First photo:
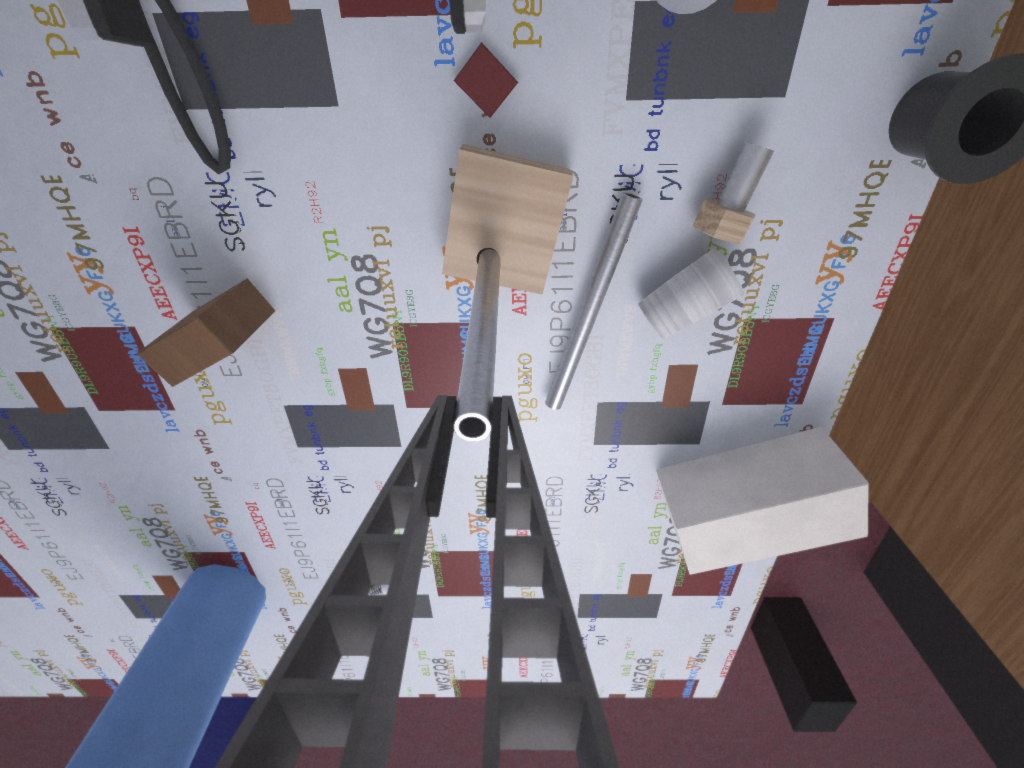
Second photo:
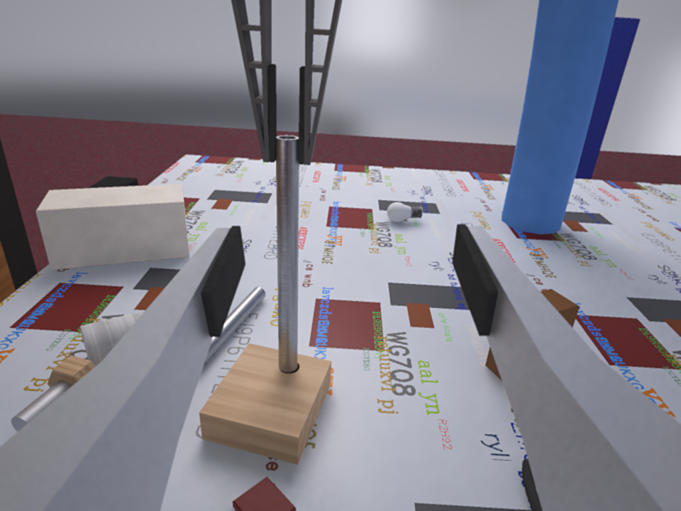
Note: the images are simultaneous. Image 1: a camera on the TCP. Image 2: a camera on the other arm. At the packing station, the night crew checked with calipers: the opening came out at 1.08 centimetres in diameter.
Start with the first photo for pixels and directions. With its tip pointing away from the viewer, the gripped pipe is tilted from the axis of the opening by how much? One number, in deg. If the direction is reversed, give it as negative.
-2

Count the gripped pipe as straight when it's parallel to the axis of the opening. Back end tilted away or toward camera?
away

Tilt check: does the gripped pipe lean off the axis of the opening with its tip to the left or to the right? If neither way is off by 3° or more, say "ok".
ok

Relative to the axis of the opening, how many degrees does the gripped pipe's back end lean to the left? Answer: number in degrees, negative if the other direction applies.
-1

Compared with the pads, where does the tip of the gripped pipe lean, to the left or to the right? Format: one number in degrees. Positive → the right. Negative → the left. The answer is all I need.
-1
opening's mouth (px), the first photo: (488, 259)
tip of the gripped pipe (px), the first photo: (489, 260)
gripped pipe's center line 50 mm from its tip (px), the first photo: (484, 309)
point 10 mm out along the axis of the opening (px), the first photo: (487, 267)
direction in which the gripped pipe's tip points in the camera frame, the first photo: [0.00, -0.57, 0.82]
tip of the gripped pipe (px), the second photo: (288, 366)
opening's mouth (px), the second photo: (289, 366)
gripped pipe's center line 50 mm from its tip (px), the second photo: (287, 281)
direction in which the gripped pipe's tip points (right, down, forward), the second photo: [-0.05, 0.90, 0.42]
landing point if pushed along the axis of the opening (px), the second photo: (288, 366)
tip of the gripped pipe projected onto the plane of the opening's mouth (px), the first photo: (489, 259)

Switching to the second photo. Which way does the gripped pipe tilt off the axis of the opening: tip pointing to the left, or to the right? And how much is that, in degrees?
0°

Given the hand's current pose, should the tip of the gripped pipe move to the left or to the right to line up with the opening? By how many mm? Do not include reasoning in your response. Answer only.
right, 1 mm
